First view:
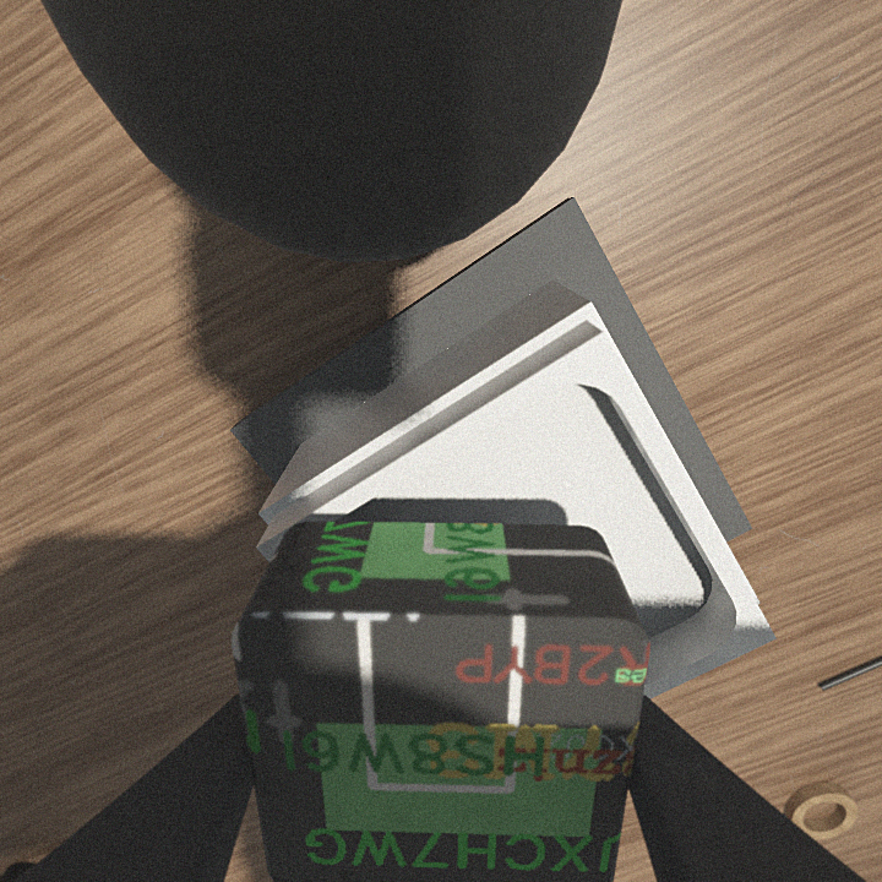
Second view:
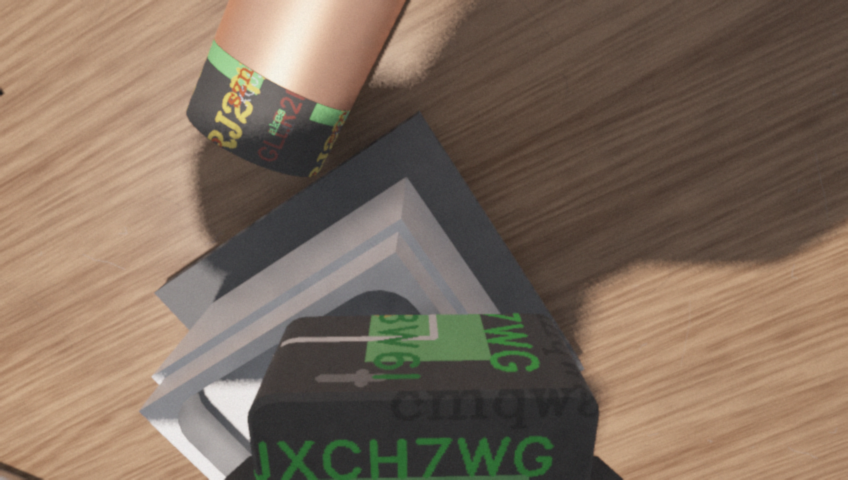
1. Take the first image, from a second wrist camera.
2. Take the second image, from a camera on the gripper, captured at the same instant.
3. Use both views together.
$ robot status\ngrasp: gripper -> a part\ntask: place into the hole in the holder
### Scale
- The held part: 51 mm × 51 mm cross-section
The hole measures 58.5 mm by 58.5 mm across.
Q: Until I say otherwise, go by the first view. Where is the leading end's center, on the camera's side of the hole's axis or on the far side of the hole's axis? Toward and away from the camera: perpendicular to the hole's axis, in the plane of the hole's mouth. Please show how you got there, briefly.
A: The first view: leading end at [443, 652], hole at [524, 594]
The second view: leading end at [421, 425], hole at [356, 446]
Let g be the gap along the axis, d the offset away from the first view's camera, and s the offset to the right in the first view
s ≈ -14.9 mm
In the first view it looks 6.7 mm out along the axis: 0.59 g + 0.81 d + 0.1 s = 6.7
In the second view it looks -5.5 mm out along the axis: 0.68 g - 0.7 d + 0.21 s = -5.5
Solving: g = 4.0 mm, d = 7.2 mm
So: far side
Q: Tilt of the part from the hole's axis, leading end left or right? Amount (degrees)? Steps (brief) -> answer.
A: Leading end at [443, 652]
20 mm back along its center line: [439, 751]
If it were straight, that would be at [443, 750]
The difference has a component of 4.1 px left
At about 7.17 px/mm, that's 4.1 / 7.17 = 0.6 mm
Its rear end leans asin(0.6 / 20) = 2° that way, so its leading end points right
So: 2° right
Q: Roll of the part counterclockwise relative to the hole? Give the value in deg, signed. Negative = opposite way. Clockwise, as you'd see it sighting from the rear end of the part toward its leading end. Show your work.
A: Across its leading end, its midline runs from [299, 649] to [588, 655]
Matched to the hole, that would run from [328, 710] to [570, 587]
So it's rolled about 33° clockwise
So: -33
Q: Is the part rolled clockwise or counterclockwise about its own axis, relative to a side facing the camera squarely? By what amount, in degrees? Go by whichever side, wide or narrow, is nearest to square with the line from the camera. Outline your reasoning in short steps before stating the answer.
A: Across its leading end, its midline runs from [299, 649] to [588, 655]
Square to the camera, that would run from [299, 646] to [588, 658]
So it's rolled about 2° counterclockwise
So: 2° counterclockwise
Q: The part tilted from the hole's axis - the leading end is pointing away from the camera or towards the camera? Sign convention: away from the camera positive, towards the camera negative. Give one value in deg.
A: 0
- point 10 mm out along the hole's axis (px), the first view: [533, 632]
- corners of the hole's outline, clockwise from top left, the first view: [283, 552], [594, 362], [752, 634], [471, 769]
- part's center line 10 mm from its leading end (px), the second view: [422, 462]
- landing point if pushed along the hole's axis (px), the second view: [421, 412]
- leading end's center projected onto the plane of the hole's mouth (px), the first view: [443, 637]
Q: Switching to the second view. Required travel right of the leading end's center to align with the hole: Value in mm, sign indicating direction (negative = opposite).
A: -13.0
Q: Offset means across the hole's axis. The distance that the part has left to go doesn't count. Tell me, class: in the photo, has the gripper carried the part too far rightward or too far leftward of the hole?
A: It has carried it too far rightward.
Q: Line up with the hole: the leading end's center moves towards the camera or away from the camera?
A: away
